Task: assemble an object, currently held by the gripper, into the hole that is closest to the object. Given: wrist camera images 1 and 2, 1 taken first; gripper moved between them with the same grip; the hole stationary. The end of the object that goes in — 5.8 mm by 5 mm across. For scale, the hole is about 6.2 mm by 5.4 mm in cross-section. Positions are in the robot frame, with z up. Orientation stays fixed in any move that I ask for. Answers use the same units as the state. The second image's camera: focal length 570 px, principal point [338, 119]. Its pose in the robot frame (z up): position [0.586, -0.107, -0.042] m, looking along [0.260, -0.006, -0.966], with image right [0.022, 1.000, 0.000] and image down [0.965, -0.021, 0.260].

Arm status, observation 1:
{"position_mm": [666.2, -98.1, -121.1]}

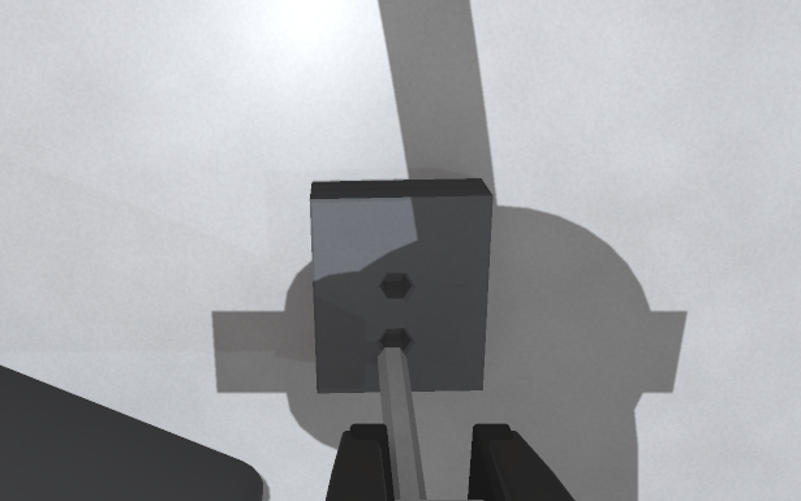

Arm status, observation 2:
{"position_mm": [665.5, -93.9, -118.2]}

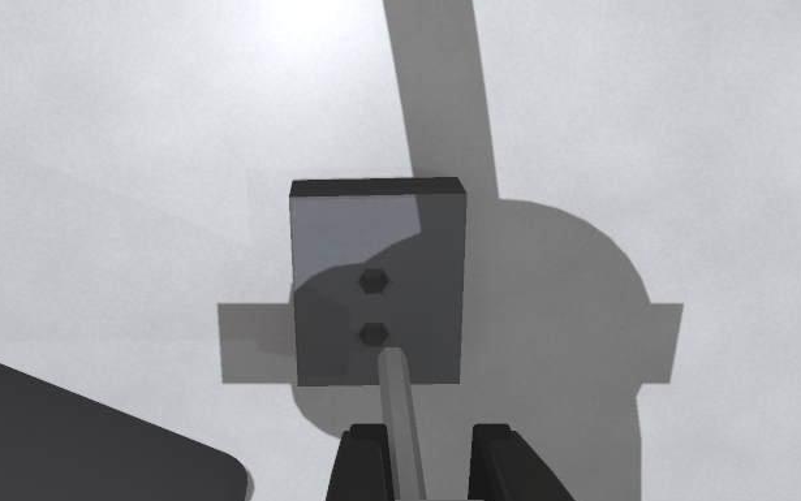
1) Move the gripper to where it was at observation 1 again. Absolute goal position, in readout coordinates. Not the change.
[666.2, -98.1, -121.1]
